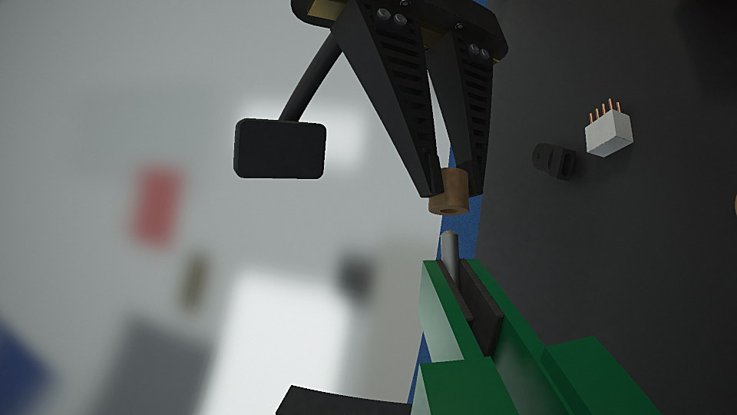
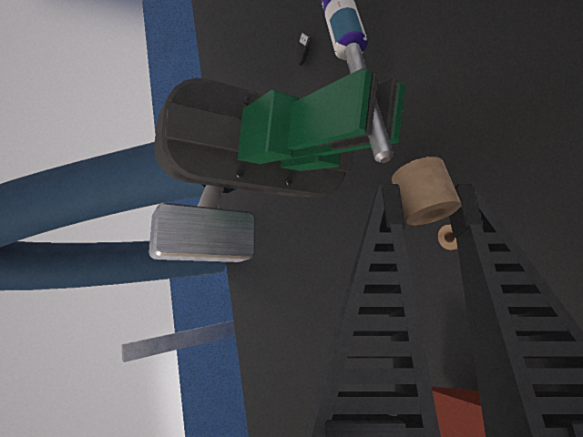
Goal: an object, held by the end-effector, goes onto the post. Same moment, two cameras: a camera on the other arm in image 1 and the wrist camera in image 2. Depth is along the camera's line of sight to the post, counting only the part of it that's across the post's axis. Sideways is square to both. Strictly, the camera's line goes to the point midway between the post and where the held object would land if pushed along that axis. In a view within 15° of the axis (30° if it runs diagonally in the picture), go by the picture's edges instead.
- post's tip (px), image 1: [449, 231]
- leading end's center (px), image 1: [448, 211]
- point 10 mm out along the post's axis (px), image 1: [447, 204]
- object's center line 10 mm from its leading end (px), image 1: [448, 187]
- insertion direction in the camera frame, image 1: [0.00, 0.97, -0.25]
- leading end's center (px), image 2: [416, 171]
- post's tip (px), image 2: [385, 160]
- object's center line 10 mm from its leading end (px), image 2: [427, 198]
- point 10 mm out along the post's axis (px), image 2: [392, 184]
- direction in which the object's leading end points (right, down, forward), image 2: [-0.19, -0.90, 0.39]
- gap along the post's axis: 10 mm
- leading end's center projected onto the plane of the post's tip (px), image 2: [408, 147]
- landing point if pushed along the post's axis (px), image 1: [450, 234]

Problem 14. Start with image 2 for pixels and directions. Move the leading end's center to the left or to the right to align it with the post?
left

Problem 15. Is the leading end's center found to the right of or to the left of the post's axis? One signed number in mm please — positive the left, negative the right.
-8

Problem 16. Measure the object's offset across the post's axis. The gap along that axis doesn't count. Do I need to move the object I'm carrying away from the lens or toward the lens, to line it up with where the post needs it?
I need to move it away from the lens.

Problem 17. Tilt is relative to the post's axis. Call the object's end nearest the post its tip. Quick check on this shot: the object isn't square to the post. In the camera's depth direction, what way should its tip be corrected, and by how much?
Away from the camera, 3.4°
